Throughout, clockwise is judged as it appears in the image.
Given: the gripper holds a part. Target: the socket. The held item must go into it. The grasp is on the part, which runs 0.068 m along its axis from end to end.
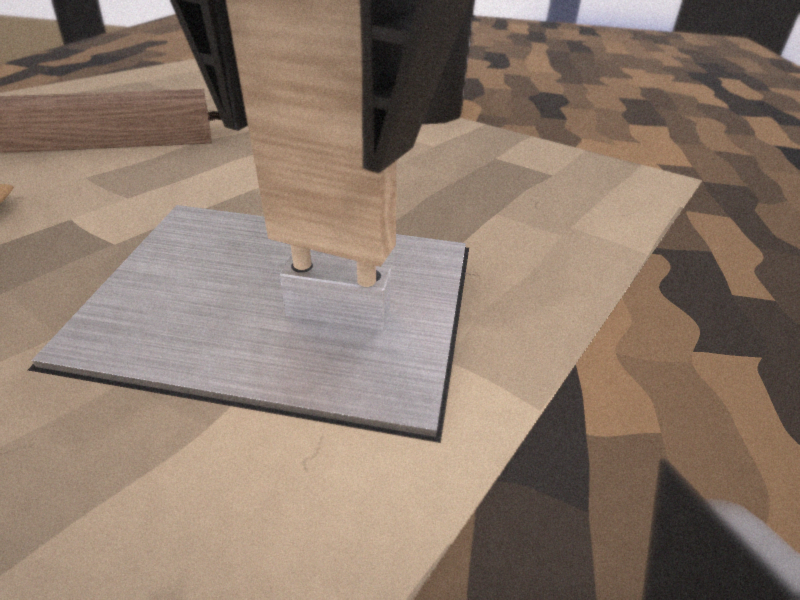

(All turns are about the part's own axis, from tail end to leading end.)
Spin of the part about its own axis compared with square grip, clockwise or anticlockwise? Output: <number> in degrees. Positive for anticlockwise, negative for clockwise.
8
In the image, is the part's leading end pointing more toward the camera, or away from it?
away
